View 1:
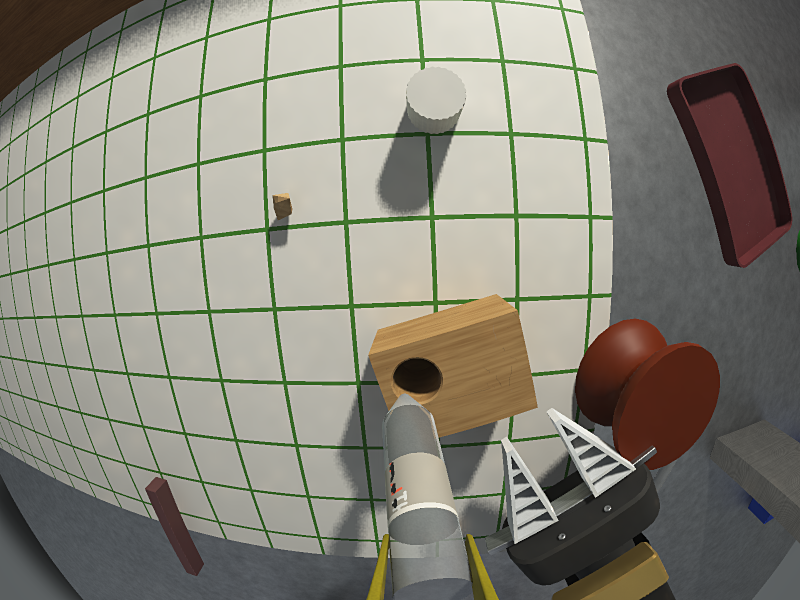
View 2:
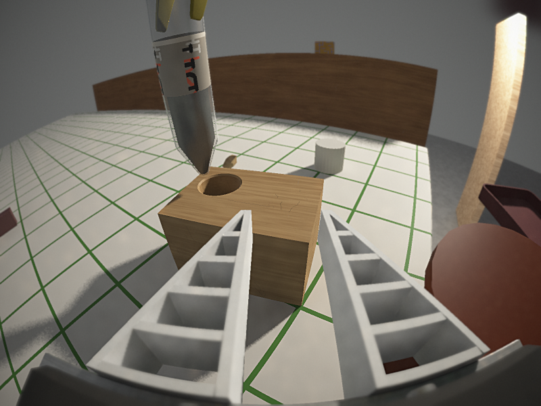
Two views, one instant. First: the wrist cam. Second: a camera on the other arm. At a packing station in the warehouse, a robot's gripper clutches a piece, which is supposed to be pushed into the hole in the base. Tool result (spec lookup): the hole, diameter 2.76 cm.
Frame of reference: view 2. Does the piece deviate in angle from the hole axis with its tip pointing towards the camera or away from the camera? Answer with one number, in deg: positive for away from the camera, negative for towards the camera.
11
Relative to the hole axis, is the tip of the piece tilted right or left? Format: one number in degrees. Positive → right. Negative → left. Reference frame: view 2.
3
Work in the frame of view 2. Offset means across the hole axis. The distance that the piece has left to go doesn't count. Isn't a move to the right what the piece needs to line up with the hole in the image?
Yes
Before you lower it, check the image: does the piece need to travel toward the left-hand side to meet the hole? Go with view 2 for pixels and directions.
No
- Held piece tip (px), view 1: x=404, y=398
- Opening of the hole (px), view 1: x=416, y=381
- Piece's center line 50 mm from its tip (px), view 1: x=414, y=463
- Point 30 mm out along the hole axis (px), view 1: x=417, y=406
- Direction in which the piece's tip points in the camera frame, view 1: [-0.07, -0.34, 0.94]
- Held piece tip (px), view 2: x=203, y=172
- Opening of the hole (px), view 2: x=219, y=183
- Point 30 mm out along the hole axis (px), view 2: x=213, y=140
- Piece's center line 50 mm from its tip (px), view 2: x=188, y=98
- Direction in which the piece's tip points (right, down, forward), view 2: [0.02, 0.71, 0.70]
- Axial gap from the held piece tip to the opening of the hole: 9 mm
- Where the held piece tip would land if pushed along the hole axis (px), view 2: x=206, y=185
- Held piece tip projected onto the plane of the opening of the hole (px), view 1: x=404, y=391
